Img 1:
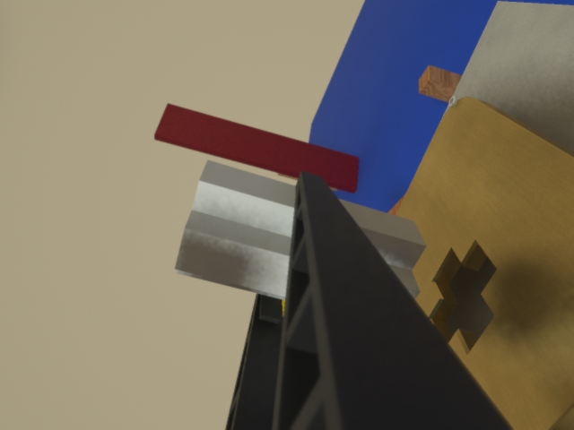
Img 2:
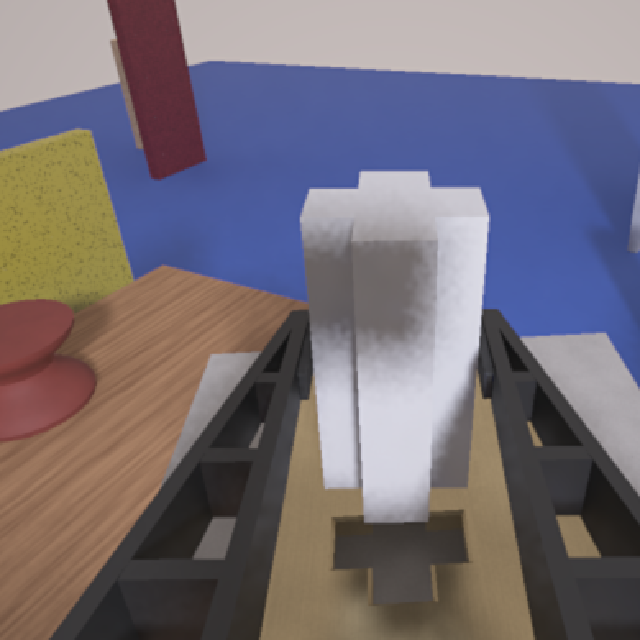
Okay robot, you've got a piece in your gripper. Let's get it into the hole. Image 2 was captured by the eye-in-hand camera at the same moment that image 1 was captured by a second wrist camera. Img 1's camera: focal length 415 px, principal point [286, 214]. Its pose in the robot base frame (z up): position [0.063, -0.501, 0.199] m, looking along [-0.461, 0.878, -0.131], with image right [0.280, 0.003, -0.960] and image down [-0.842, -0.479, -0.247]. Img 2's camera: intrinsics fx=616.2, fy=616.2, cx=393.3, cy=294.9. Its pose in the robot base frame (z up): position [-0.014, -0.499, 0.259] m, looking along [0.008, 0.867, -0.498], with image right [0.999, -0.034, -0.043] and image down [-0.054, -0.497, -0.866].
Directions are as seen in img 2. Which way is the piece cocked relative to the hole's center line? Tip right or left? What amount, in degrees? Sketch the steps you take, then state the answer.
Tip at [396, 465]
50 mm back along its center line: [395, 310]
If it were straight, that would be at [387, 308]
The difference has a component of 7.9 px right
At about 4.32 px/mm, that's 7.9 / 4.32 = 1.8 mm
Its rear end leans asin(1.8 / 50) = 2° that way, so its tip points left
So: left, 2°
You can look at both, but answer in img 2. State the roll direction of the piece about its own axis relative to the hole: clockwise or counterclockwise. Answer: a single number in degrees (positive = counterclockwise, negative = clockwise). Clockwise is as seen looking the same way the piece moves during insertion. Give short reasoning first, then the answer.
Across its tip, its midline runs from [327, 465] to [464, 465]
Matched to the hole, that would run from [327, 467] to [464, 463]
So it's rolled about 2° clockwise
So: -2
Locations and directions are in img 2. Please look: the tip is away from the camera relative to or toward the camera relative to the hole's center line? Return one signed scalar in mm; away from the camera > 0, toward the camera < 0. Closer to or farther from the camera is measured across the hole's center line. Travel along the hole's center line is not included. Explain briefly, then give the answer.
Img 2: tip at [396, 465], hole at [399, 538]
Img 1: tip at [396, 273], hole at [458, 296]
Let g be the gap along the axis, d the offset away from img 2's camera, and s the offset to the right in img 2
s ≈ 0.1 mm
In img 2 it looks 18.6 mm out along the axis: 0.62 g + 0.78 d = 18.6
In img 1 it looks 22.1 mm out along the axis: 0.85 g + 0.44 d - 0.28 s = 22.1
Solving: g = 23.3 mm, d = 5.4 mm
So: 5.4
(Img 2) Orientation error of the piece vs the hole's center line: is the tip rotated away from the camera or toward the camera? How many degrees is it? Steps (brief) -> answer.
Tip at [396, 465]
50 mm back along its center line: [395, 310]
If it were straight, that would be at [387, 308]
The difference has a component of 1.8 px toward the camera
At about 2.23 px/mm, that's 1.8 / 2.23 = 0.8 mm
Its rear end leans asin(0.8 / 50) = 1° that way, so its tip points away from the camera
So: away, 1°
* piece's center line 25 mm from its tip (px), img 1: [333, 255]
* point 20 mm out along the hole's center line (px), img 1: [408, 284]
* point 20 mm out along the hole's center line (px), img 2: [396, 488]
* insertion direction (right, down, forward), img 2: [0.04, 0.87, 0.50]
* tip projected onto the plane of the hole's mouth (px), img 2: [399, 524]
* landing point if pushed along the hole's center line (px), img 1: [453, 287]
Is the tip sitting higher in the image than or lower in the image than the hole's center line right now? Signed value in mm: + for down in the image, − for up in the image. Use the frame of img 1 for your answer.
-2.9
